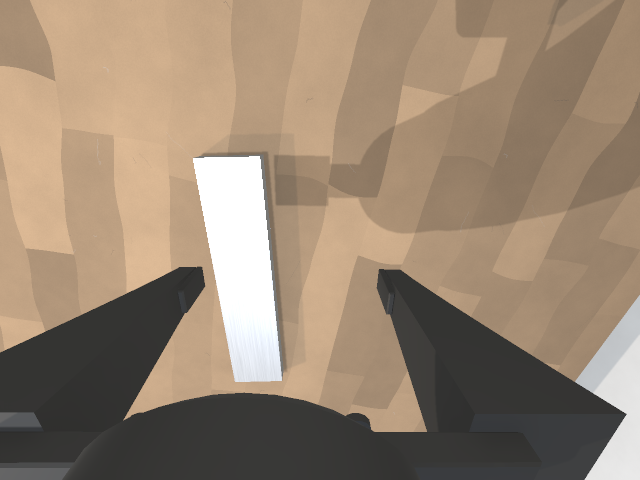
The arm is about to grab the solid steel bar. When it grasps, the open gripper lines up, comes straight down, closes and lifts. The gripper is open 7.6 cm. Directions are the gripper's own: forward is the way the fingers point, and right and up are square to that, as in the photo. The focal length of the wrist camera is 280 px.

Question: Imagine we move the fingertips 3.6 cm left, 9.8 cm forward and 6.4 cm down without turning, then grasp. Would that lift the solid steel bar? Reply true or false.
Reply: true
